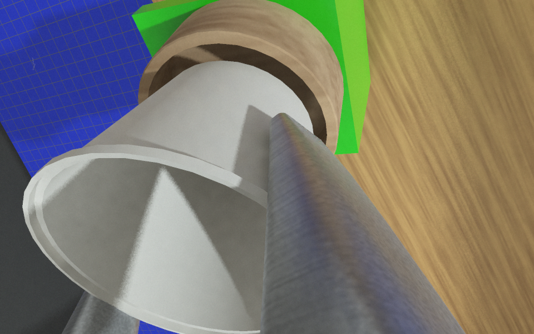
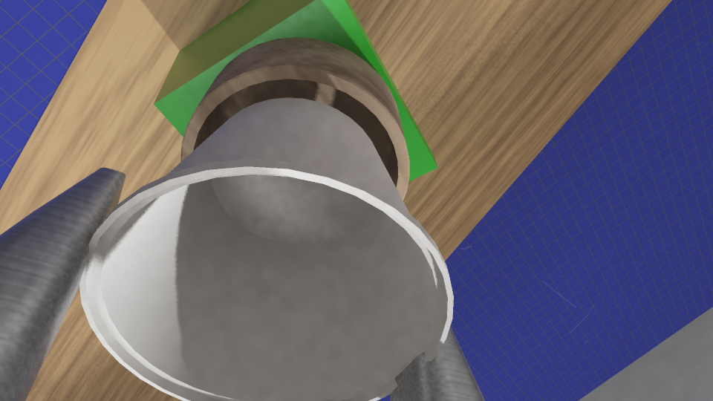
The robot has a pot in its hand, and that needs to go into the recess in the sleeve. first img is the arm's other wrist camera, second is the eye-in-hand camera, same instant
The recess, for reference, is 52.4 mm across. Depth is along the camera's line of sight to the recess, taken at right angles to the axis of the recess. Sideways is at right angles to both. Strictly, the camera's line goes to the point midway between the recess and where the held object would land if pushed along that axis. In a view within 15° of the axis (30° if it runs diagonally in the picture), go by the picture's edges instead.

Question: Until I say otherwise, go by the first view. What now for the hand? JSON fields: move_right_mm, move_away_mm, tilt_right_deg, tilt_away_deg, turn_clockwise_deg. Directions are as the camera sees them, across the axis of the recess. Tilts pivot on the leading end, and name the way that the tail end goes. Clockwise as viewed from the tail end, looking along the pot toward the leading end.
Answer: {"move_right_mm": -0.5, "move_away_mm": -0.4, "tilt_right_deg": 0, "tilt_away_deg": 0, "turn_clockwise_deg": 0}
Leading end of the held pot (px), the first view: (235, 132)
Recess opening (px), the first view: (234, 130)
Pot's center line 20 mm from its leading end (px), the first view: (215, 180)
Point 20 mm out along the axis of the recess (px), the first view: (213, 178)
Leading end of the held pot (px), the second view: (295, 179)
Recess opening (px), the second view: (296, 177)
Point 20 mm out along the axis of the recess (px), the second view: (289, 225)
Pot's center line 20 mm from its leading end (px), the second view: (287, 227)
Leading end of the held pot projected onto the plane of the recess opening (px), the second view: (295, 178)
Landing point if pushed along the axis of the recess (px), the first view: (236, 131)
